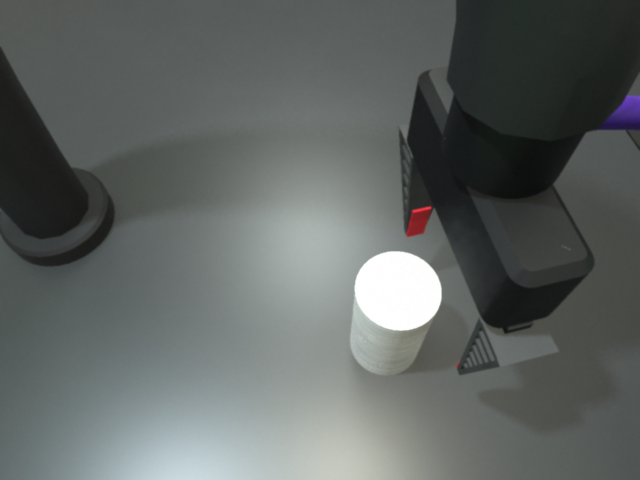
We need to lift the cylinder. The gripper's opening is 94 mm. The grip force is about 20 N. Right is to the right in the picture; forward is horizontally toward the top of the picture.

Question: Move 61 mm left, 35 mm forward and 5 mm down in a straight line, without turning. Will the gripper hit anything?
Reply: Yes.
